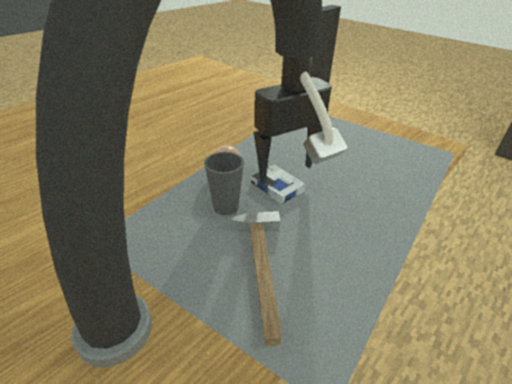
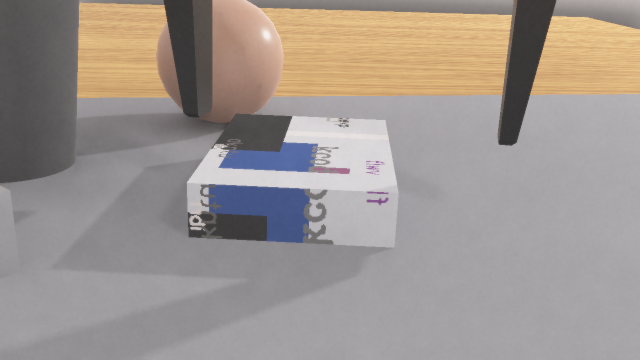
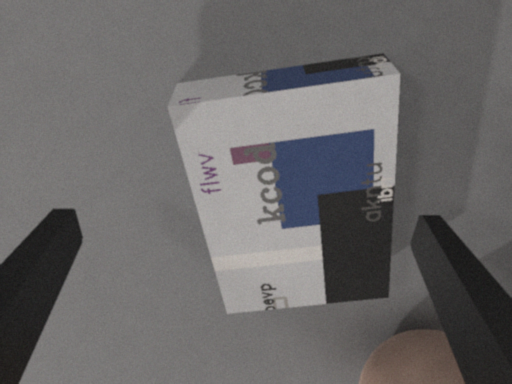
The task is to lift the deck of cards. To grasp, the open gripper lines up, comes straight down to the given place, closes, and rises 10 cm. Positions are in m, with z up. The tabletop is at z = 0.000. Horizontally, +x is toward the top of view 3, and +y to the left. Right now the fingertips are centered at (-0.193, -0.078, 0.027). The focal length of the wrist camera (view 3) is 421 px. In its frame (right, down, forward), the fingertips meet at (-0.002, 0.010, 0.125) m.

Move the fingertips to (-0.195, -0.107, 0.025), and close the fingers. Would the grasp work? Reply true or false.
false

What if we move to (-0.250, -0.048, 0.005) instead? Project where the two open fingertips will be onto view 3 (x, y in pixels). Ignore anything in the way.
(57, 297) and (297, 300)
